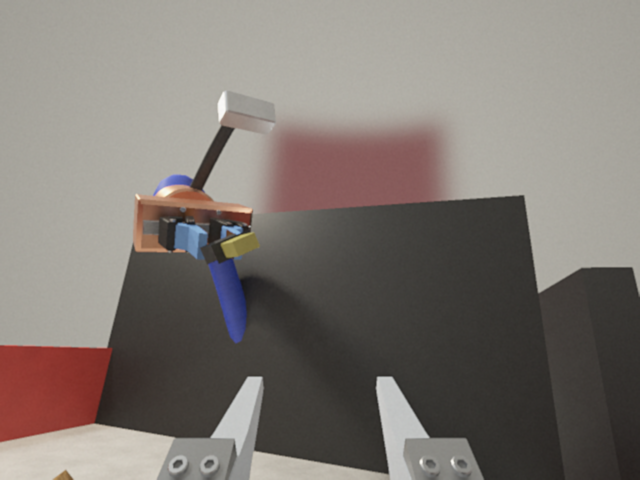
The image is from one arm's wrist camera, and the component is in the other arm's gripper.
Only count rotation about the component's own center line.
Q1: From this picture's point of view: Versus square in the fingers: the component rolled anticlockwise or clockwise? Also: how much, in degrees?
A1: anticlockwise, 24°
